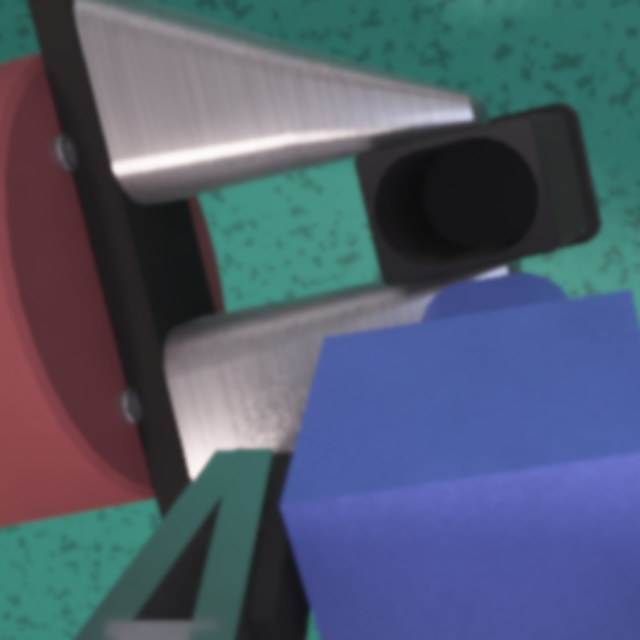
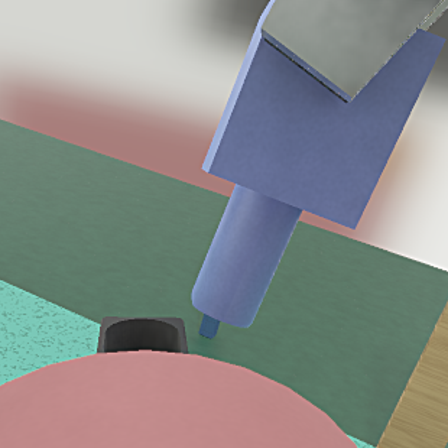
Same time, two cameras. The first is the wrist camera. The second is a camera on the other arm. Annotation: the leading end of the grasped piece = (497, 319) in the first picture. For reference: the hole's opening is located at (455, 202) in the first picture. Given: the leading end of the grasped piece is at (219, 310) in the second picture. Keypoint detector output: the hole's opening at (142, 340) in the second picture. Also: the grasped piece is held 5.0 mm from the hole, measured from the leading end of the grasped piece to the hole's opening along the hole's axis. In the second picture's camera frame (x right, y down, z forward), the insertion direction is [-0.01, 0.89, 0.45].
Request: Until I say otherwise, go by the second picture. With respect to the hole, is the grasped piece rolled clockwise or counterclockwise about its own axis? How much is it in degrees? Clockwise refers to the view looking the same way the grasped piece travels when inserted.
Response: clockwise, 4.9 degrees
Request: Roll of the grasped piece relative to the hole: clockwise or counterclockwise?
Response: clockwise
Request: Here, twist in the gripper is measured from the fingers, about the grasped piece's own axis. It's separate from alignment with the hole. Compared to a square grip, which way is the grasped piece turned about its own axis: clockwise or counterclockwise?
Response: counterclockwise
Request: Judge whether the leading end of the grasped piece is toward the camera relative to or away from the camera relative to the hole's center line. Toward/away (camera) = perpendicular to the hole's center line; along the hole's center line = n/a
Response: away
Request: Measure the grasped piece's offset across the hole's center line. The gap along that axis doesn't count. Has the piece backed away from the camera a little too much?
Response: Yes
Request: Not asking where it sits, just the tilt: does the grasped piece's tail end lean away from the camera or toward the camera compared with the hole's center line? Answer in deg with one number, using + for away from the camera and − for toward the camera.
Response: 9.3
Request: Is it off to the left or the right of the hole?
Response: right
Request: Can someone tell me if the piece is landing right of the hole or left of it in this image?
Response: It's landing right of it.
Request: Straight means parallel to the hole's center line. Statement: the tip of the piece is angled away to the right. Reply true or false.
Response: false
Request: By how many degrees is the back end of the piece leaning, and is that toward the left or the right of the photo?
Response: 19.1°, toward the right.
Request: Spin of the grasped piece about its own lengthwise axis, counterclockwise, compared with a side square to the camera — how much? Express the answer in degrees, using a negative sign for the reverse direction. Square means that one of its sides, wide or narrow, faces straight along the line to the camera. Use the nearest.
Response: 8.3
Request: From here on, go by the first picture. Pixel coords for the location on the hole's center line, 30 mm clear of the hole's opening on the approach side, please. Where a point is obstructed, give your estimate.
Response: (383, 223)
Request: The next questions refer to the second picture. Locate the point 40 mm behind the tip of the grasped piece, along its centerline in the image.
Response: (309, 101)
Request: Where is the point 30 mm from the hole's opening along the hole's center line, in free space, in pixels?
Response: (145, 181)
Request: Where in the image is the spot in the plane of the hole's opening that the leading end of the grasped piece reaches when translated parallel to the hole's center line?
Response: (217, 334)
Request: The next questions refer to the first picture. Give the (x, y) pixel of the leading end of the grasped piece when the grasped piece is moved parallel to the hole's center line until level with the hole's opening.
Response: (506, 313)
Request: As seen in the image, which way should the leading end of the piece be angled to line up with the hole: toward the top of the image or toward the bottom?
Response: bottom
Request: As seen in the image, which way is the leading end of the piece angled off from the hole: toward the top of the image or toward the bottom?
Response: top
